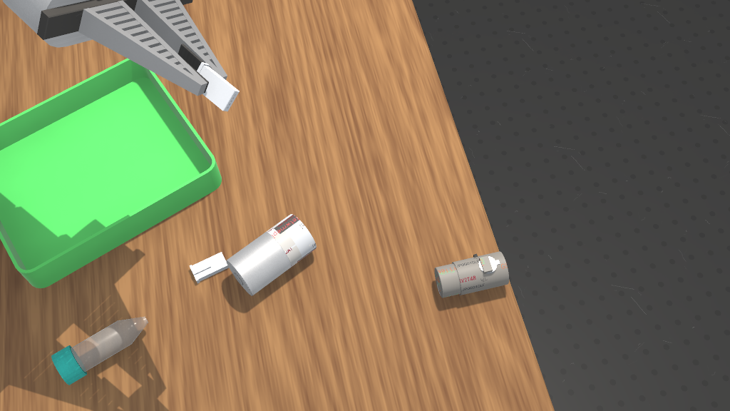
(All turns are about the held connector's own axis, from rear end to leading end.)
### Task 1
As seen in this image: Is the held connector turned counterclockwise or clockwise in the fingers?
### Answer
clockwise
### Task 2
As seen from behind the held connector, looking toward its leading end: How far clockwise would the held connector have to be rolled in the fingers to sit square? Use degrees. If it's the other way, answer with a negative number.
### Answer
23
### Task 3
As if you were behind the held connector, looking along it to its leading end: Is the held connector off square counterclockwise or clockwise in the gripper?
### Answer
counterclockwise
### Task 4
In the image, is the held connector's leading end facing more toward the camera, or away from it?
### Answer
toward
